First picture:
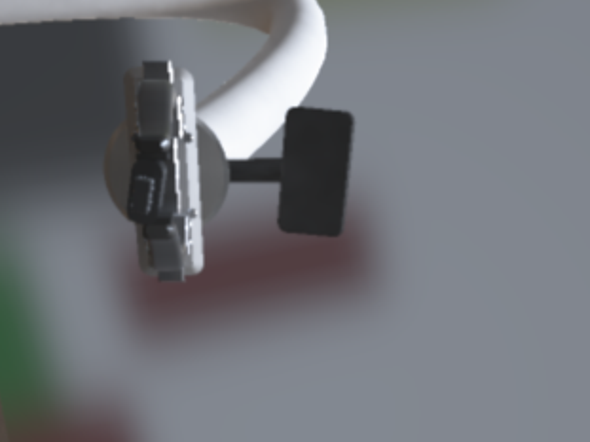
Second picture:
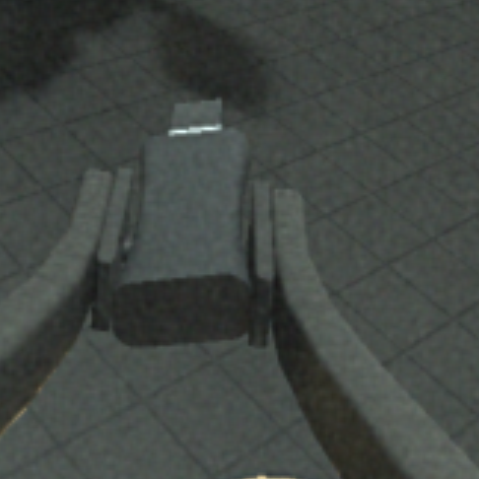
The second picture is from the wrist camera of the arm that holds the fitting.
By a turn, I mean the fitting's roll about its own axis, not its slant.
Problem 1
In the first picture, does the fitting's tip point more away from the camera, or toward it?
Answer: Toward
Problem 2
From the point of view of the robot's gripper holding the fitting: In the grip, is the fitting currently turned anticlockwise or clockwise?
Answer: Anticlockwise
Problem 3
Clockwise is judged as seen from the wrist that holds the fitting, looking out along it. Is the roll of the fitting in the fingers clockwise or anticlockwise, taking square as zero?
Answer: Anticlockwise
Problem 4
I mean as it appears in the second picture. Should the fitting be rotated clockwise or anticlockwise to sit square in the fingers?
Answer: Clockwise
